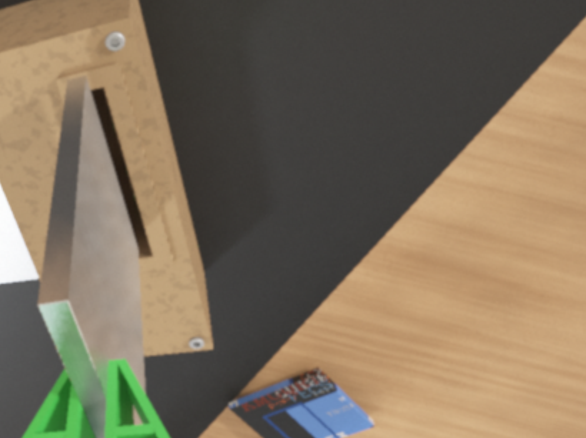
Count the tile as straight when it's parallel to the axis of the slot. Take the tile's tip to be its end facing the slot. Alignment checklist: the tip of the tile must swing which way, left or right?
right

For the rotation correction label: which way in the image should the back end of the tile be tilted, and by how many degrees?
Left, 1.9°

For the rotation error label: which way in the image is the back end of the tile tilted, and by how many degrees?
Right, 1.9°

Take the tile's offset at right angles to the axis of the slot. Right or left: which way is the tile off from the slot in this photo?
It's off to the left.

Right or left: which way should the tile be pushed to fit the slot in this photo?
It should be pushed to the right.

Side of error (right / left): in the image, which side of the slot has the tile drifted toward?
Left

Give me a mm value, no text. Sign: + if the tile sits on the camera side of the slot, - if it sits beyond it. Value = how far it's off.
7.8

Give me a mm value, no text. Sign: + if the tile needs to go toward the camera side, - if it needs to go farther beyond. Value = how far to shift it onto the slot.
-7.8
